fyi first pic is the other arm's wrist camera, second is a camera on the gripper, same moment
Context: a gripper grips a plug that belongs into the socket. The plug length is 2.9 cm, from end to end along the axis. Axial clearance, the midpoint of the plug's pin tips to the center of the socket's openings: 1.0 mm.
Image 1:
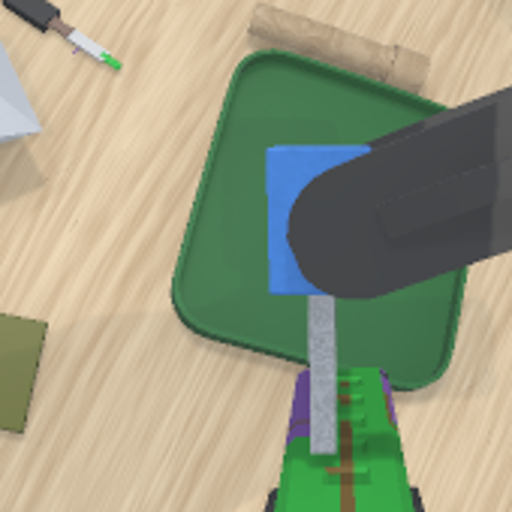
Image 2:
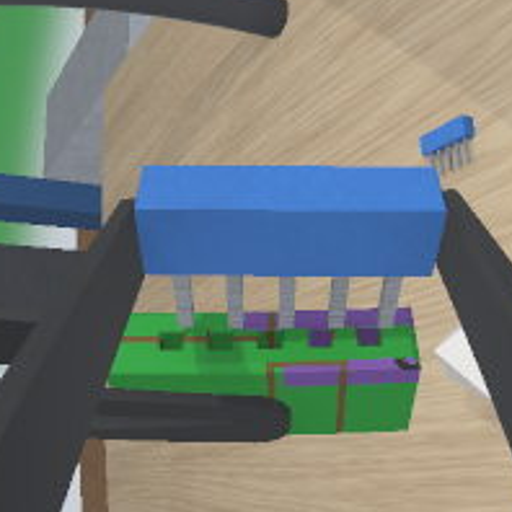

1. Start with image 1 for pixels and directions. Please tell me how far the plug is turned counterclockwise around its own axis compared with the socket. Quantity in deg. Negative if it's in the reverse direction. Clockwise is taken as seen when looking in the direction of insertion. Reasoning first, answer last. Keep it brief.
Across its leading end, its midline runs from [315, 406] to [336, 406]
Matched to the socket, that would run from [315, 406] to [336, 406]
So it's rolled about 0°
Answer: 0
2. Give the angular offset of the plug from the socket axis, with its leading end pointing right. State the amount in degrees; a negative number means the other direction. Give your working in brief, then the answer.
Leading end at [325, 406]
20 mm back along its center line: [324, 233]
If it were straight, that would be at [321, 233]
The difference has a component of 2.7 px right
At about 9.13 px/mm, that's 2.7 / 9.13 = 0.3 mm
Its tail end leans asin(0.3 / 20) = 1° that way, so its leading end points left
Answer: -1
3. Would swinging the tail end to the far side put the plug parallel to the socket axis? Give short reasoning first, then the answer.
If it were straight, the plug would be seen about 72° from end-on
It's seen about 75° from end-on
Its tail end leans 75 - 72 = 3° to the far side, so its leading end points to the near side
Answer: No
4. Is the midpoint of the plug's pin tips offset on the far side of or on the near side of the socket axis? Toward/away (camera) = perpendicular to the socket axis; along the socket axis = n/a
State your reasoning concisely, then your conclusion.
Image 1: leading end at [325, 406], socket at [345, 421]
Image 2: leading end at [285, 322], socket at [270, 337]
Let g be the gap along the axis, d the offset away from image 1's camera, and s the offset to the right in image 1
s ≈ -2.3 mm
In image 1 it looks 1.7 mm out along the axis: 0.95 g + 0.33 d = 1.7
In image 2 it looks 2.6 mm across the axis (right is positive): 1.0 d - 0.04 s = 2.6
Solving: g = 0.9 mm, d = 2.5 mm
Answer: Far side
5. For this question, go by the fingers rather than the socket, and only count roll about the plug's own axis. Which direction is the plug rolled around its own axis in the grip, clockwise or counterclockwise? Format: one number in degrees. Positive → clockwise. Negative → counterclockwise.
0
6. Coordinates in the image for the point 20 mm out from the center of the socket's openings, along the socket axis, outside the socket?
[342, 244]
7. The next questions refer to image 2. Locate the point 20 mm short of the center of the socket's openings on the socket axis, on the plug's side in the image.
[265, 249]
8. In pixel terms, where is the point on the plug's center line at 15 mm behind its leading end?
[288, 258]
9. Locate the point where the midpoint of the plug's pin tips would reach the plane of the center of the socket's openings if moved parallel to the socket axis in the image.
[286, 326]
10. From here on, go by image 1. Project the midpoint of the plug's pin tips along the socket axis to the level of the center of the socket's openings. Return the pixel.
[325, 414]
